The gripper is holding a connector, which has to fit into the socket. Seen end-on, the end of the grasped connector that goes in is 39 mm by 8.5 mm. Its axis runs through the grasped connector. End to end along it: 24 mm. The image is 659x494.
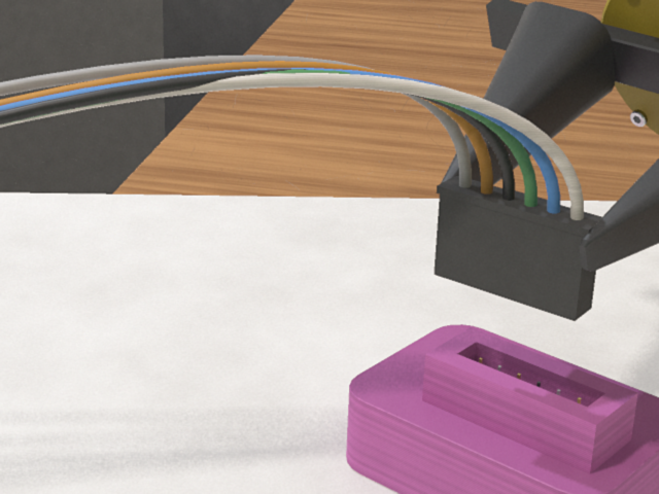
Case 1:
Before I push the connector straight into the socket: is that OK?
No. Roll the connector 3.6° clockwise, as seen from its top. Move the connector 6.6 mm to the right and 12.5 mm further from the camera. Then guide it straight in.

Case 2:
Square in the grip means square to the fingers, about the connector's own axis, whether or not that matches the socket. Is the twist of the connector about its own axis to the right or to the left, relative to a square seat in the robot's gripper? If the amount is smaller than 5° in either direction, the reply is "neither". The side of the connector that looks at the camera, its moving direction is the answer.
Right
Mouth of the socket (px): [529, 373]
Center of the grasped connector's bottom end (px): [510, 292]
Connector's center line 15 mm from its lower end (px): [516, 235]
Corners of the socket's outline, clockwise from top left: [456, 353], [476, 341], [605, 393], [587, 407]
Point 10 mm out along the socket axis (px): [533, 339]
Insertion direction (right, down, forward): [-0.03, 0.91, 0.42]
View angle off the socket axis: 60.8°
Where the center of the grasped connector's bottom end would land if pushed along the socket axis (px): [500, 394]
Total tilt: 0.0°
